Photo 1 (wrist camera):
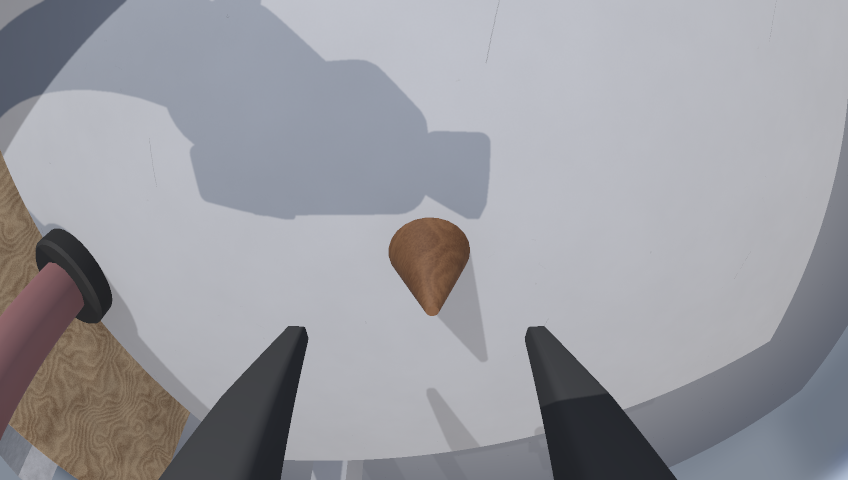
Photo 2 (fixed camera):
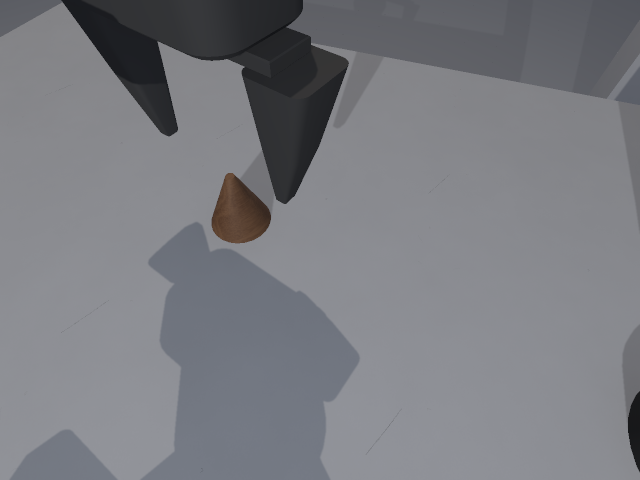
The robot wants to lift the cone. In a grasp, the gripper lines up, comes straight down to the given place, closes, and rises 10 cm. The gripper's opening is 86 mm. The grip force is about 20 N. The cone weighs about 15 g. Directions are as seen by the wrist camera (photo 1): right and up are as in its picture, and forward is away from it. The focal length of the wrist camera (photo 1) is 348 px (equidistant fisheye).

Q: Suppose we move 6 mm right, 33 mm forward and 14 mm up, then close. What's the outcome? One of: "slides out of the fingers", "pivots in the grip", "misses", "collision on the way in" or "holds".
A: holds

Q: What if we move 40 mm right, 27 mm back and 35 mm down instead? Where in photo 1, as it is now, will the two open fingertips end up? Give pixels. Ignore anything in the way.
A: (407, 454) and (634, 427)

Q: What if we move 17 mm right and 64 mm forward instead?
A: (372, 304) and (523, 303)
